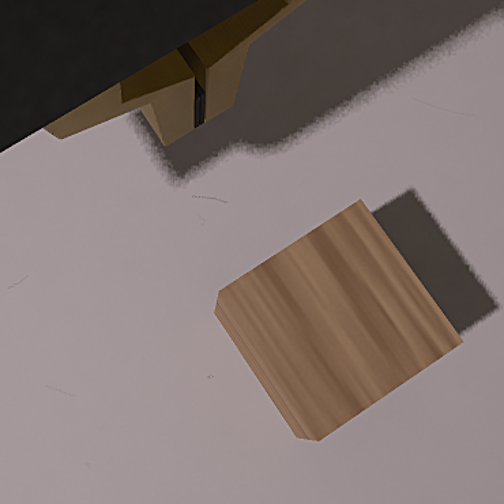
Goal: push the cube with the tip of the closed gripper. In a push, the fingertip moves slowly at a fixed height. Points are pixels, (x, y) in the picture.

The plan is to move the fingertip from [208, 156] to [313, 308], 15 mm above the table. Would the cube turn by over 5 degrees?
No

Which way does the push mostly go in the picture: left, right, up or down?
down
